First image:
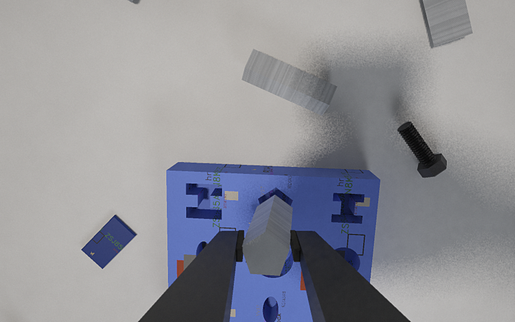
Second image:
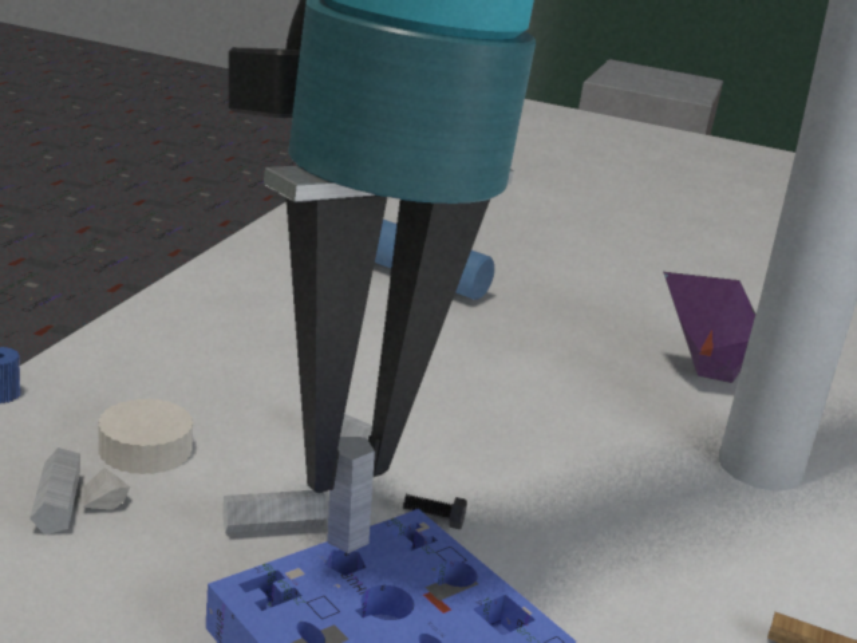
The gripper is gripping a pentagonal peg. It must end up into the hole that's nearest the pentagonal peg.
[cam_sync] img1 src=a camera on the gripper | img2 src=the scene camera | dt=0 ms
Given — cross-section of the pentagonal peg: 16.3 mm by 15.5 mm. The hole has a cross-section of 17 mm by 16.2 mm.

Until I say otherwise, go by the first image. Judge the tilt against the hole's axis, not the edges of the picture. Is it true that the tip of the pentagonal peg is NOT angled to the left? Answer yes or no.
yes
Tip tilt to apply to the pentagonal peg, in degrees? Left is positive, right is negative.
+4°
